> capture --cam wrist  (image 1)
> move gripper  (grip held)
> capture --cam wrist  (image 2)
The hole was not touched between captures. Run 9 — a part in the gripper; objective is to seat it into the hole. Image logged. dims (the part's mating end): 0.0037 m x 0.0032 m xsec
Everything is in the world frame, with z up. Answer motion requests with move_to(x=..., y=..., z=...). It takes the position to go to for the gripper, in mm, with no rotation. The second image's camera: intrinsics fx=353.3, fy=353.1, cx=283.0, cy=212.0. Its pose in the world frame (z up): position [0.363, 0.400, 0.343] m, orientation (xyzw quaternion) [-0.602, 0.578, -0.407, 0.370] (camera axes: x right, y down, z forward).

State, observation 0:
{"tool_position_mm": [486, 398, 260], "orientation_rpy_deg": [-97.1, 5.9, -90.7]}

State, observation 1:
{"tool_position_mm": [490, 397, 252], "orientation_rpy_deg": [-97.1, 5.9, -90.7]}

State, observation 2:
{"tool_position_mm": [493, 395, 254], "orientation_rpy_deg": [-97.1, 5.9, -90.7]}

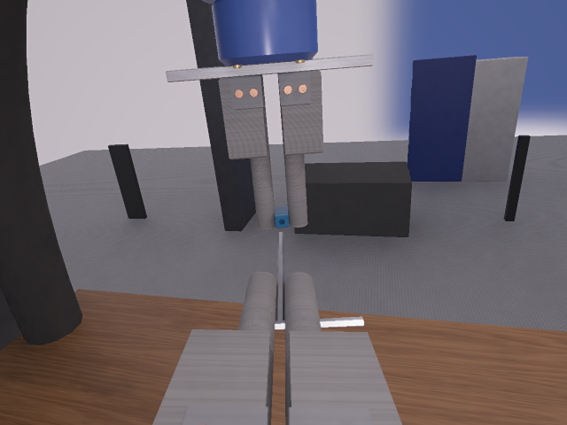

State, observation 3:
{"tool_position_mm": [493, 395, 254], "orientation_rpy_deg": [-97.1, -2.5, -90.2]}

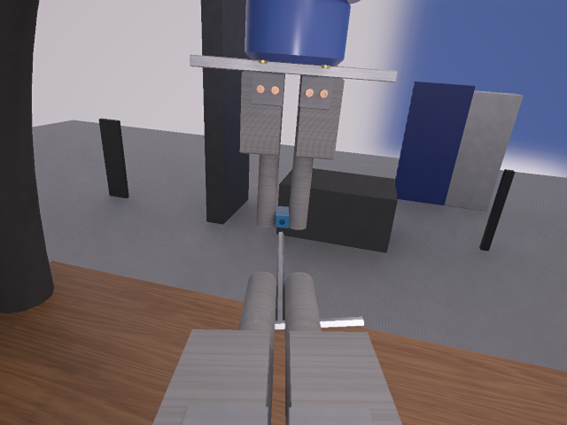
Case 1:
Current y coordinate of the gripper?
395 mm
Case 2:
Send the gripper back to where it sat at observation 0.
move_to(x=486, y=398, z=260)
